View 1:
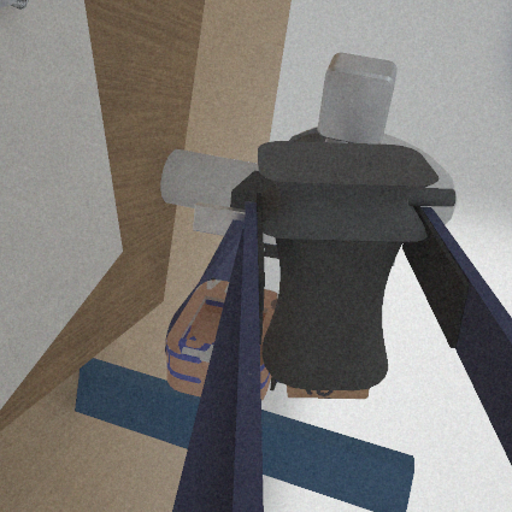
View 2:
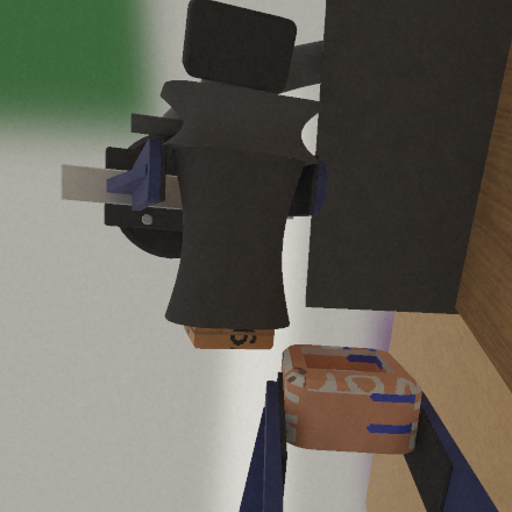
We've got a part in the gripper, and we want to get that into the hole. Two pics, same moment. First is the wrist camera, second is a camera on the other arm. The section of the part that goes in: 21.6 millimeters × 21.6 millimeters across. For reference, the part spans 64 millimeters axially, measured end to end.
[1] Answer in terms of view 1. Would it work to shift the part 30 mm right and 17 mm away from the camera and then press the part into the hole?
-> No. That move goes the wrong way. Turn the part 15 degrees clockwise, as seen from its tail end. Shift the part 30 mm left and 17 mm away from the camera. Then guide it straight in.

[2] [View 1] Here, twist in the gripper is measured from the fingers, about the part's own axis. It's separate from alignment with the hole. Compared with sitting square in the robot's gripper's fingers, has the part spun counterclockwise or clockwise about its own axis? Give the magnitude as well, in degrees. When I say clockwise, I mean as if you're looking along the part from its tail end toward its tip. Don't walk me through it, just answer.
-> 0 degrees
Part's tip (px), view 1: (322, 370)
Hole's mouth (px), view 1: (226, 322)
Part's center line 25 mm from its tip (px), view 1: (330, 297)
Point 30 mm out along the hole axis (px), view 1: (229, 240)
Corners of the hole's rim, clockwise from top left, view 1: (205, 295), (268, 308), (250, 353), (181, 337)
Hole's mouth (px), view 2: (344, 359)
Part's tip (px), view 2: (226, 340)
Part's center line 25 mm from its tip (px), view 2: (232, 252)
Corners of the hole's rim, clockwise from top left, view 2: (300, 346), (376, 351), (395, 373), (307, 367)
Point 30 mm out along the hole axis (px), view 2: (355, 245)
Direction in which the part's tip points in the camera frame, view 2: [-0.08, 0.98, 0.19]
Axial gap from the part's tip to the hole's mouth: 0 mm
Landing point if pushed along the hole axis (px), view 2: (226, 341)
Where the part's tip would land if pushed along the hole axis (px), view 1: (322, 371)

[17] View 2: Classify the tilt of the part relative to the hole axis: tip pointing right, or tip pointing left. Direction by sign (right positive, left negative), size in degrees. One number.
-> -1

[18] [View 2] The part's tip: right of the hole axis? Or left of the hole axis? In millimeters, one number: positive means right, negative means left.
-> -33

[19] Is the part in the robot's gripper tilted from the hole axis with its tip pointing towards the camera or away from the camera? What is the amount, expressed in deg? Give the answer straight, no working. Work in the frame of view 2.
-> 0 degrees

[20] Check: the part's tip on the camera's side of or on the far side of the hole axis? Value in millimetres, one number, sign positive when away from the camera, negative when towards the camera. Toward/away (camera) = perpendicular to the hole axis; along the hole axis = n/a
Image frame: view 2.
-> 10
